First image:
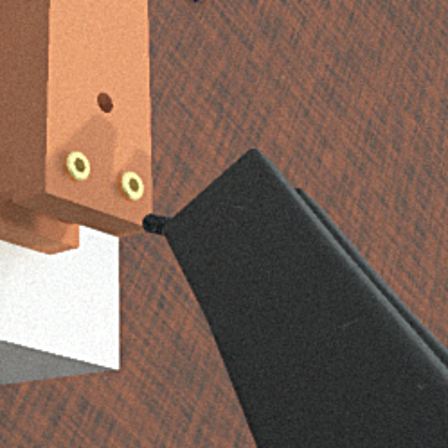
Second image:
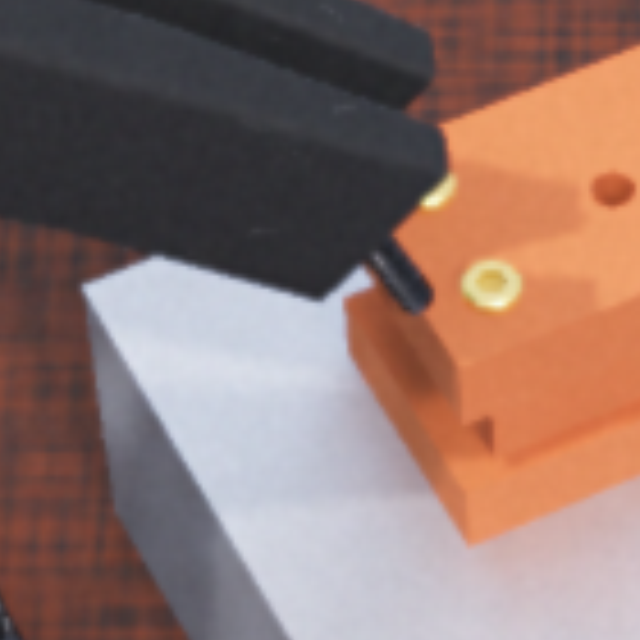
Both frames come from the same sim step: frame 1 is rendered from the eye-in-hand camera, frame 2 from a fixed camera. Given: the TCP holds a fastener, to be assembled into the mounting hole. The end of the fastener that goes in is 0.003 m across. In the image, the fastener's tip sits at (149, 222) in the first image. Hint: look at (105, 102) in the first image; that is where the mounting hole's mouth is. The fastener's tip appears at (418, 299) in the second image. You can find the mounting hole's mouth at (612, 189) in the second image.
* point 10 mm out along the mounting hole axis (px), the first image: (152, 83)
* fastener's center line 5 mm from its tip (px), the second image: (392, 264)
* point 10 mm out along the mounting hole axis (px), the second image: (612, 106)
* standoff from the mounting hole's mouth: 3.8 mm
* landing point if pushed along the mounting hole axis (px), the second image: (420, 329)
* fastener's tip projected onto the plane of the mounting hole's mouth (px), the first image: (130, 227)
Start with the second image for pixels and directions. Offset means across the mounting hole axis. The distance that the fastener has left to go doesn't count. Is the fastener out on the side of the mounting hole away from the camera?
No
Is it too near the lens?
Yes
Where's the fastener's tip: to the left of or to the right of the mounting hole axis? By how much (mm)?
left, 15.4 mm
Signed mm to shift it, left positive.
-15.4 mm
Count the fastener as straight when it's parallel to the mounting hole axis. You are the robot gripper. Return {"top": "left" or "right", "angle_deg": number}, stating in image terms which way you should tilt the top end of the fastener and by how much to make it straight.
{"top": "right", "angle_deg": 21}
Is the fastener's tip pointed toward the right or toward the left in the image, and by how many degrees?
Toward the right, 21°
